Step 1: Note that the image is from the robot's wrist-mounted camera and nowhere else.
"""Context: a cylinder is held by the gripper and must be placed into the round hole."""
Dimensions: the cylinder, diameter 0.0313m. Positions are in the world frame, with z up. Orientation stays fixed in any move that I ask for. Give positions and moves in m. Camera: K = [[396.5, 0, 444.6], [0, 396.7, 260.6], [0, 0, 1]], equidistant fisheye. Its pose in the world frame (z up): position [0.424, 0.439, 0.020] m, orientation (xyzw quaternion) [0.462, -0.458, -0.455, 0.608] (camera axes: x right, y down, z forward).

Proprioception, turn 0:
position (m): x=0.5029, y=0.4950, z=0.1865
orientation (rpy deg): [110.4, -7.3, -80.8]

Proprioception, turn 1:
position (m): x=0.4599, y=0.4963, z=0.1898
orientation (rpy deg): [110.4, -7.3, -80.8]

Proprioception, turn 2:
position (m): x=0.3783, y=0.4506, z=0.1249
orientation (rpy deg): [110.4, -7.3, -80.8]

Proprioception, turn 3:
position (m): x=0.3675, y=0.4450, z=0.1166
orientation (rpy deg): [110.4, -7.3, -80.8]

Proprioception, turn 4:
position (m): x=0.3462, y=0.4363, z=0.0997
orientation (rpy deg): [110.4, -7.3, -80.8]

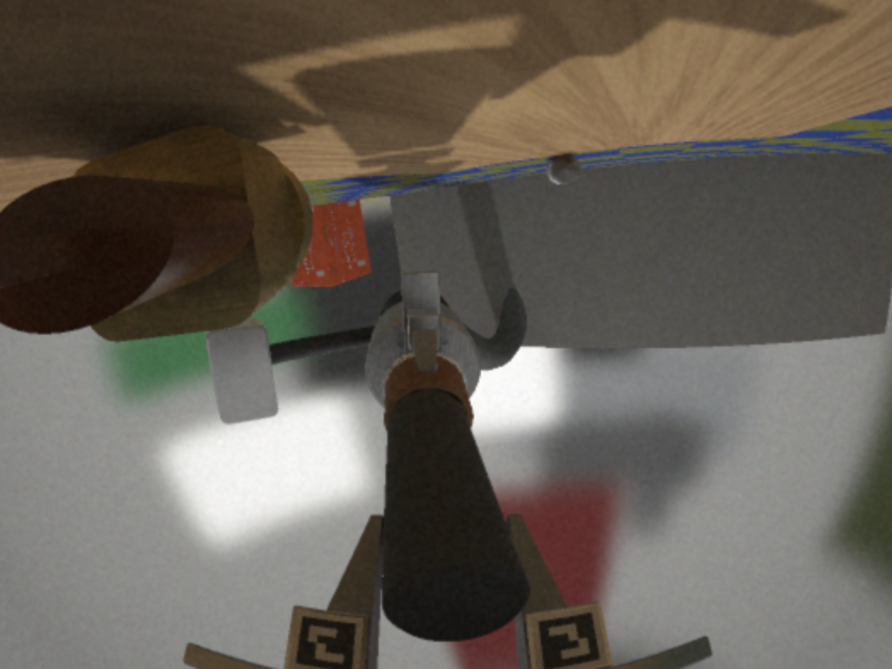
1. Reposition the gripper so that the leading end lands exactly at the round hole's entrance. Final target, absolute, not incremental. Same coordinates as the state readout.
x=0.3367, y=0.4350, z=0.1044
